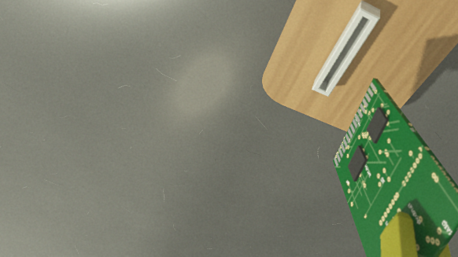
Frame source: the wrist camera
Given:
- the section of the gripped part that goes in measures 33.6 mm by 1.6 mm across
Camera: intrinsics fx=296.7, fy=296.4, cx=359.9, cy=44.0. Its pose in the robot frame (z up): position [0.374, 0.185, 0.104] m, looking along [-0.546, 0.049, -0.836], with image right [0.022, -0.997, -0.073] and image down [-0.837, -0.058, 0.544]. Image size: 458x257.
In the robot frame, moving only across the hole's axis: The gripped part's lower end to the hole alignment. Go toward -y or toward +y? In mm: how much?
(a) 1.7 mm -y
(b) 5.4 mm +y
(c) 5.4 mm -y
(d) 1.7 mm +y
b
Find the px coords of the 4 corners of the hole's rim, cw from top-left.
[363, 16], [370, 20], [325, 91], [318, 88]
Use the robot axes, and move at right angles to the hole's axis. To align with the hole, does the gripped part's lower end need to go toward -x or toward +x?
+x
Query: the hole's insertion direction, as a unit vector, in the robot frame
[0.00, 0.00, -1.00]
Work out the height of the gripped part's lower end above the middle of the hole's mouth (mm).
14.9 mm
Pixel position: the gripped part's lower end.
[353, 121]
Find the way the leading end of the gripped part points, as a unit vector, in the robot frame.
[-0.11, 0.41, -0.91]
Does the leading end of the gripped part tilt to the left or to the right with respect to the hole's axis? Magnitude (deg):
left, 23 degrees
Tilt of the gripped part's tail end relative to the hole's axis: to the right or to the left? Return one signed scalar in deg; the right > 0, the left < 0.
+23
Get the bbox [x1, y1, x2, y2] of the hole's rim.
[318, 16, 370, 91]
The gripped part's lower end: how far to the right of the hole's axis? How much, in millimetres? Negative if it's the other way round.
+7.1
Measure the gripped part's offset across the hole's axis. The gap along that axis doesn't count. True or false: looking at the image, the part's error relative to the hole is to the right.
True
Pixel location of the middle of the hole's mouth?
[342, 57]
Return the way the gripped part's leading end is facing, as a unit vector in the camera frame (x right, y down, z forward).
[-0.34, -0.43, 0.84]
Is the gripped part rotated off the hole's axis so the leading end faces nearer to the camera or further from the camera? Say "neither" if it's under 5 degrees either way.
further
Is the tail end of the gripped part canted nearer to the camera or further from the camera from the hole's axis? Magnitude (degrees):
nearer, 10 degrees
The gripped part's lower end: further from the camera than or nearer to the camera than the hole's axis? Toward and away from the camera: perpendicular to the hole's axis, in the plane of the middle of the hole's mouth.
further
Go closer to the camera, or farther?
Closer.
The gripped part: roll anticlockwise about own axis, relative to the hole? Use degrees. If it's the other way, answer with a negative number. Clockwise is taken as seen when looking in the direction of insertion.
+2
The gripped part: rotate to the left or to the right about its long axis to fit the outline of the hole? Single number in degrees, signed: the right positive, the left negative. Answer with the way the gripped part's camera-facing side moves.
+2
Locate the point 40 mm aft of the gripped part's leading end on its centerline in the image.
[414, 241]
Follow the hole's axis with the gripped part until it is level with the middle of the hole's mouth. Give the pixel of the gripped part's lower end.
[357, 90]
